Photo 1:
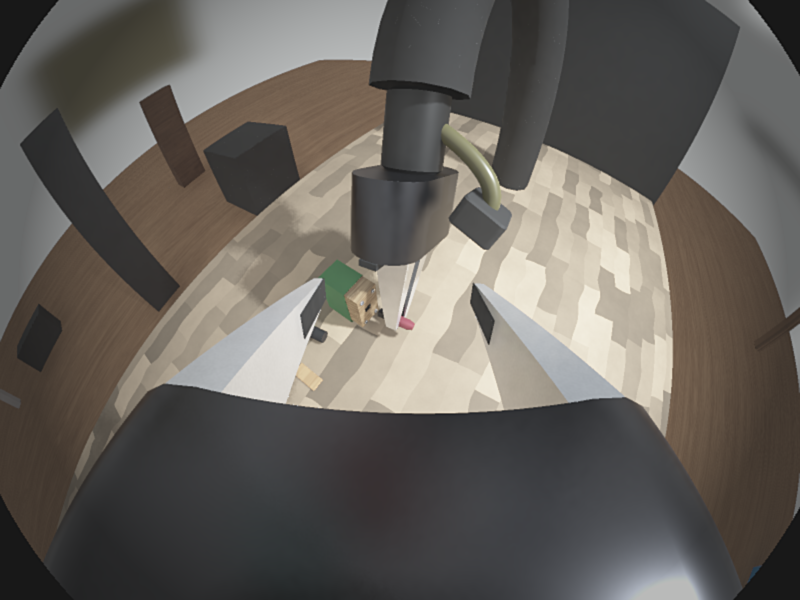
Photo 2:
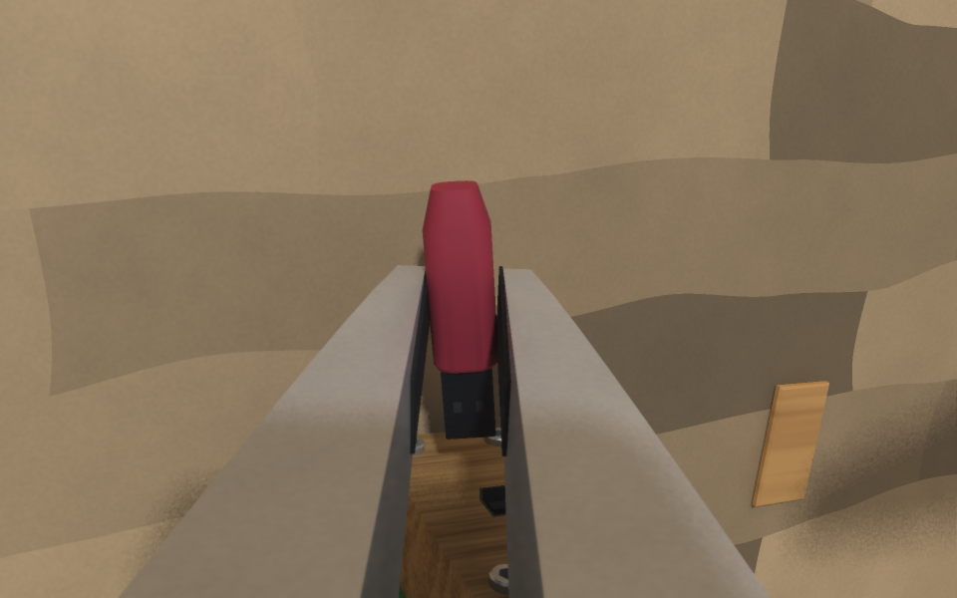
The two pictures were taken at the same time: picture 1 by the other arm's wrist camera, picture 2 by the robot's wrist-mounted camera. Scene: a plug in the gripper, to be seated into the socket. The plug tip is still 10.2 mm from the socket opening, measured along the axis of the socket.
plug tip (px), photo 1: (379, 312)
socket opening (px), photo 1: (367, 307)
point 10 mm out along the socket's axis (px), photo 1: (375, 312)
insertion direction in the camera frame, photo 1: [-0.82, -0.49, 0.30]
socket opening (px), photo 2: (508, 499)
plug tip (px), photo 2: (471, 427)
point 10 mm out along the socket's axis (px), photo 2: (515, 443)
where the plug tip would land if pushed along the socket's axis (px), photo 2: (465, 484)
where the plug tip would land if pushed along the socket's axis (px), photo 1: (371, 307)
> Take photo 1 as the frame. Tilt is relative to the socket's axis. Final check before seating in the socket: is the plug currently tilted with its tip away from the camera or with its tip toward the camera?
It is tilted with its tip 3.4° toward the camera.
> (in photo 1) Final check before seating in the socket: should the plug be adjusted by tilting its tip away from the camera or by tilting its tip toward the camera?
It should be adjusted by tilting its tip 3.4° away from the camera.
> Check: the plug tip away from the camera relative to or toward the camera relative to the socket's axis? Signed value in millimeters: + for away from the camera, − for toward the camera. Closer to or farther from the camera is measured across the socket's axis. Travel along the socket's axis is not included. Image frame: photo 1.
7.7
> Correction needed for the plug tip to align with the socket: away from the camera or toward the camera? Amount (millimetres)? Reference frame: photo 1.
7.7 mm toward
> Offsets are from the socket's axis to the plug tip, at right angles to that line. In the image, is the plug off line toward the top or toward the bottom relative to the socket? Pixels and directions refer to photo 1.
Toward the top
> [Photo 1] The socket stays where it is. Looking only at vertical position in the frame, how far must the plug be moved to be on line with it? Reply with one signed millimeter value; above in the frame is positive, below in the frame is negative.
-2.5 mm
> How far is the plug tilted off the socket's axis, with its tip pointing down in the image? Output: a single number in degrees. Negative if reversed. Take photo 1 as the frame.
9.4
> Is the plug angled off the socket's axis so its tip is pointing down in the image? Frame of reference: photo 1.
yes
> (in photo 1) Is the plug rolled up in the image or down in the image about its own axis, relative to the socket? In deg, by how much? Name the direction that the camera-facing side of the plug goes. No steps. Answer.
22.5° up
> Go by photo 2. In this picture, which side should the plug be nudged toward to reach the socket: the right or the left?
It should be nudged toward the right.
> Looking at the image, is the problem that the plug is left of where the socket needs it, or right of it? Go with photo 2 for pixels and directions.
It's left of it.
